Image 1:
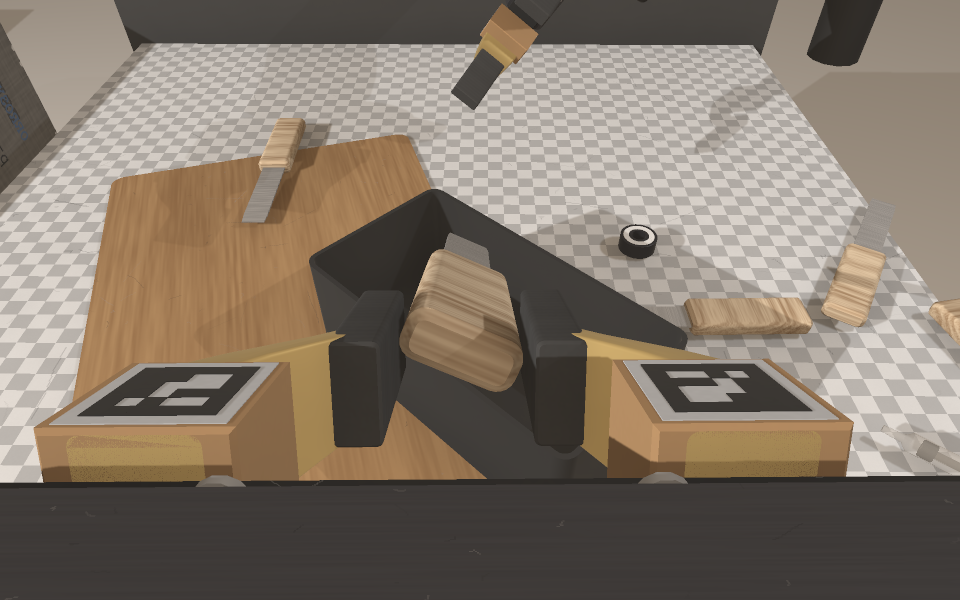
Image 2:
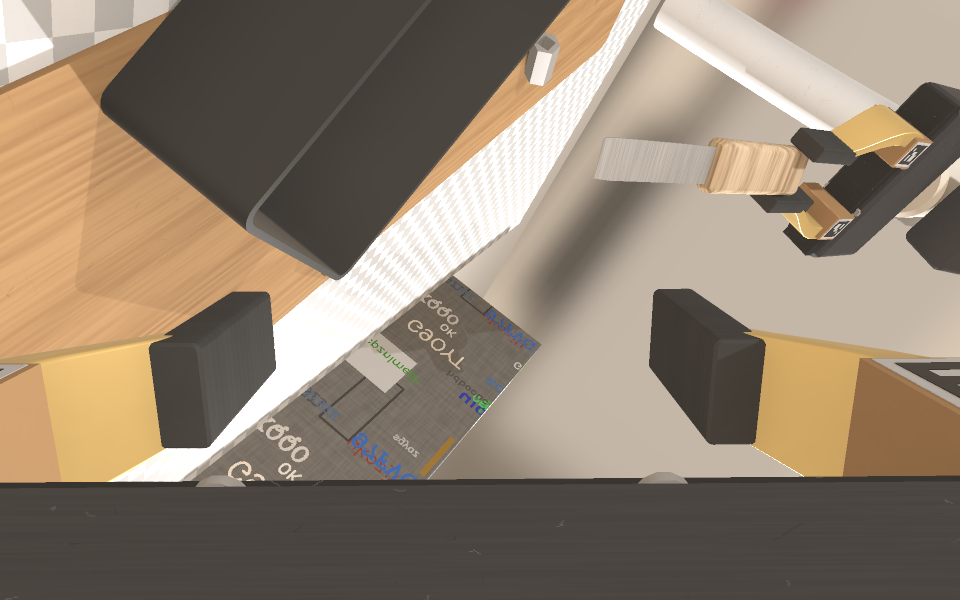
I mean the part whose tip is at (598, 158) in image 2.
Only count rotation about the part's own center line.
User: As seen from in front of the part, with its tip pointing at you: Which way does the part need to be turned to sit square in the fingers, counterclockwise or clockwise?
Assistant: clockwise
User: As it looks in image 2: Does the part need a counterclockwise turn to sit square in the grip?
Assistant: no
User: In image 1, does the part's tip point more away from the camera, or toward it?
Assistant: away
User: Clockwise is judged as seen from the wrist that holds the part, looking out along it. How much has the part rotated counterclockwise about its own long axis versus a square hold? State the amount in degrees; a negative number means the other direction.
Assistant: -24
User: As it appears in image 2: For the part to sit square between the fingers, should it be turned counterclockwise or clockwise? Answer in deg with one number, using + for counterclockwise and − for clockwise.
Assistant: -24
